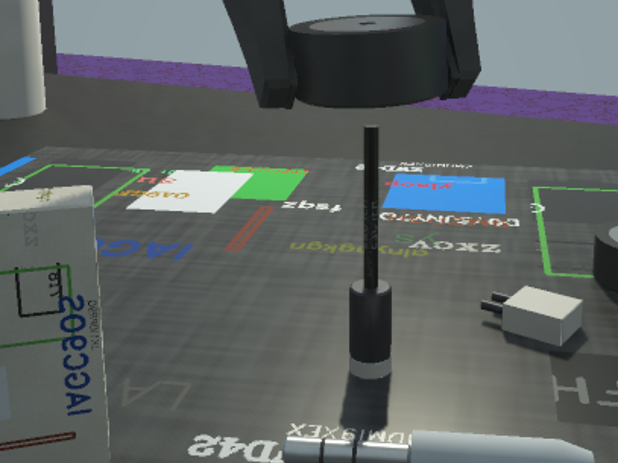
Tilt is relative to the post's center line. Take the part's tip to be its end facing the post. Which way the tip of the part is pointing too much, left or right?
It points too much to the right.
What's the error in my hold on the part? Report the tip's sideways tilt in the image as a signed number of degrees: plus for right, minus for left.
3°
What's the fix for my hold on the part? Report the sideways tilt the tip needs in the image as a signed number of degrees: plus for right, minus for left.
-3°
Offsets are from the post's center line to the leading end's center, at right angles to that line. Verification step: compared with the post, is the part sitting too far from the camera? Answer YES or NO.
NO
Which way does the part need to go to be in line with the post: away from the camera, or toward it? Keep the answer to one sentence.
It needs to go away from the camera.
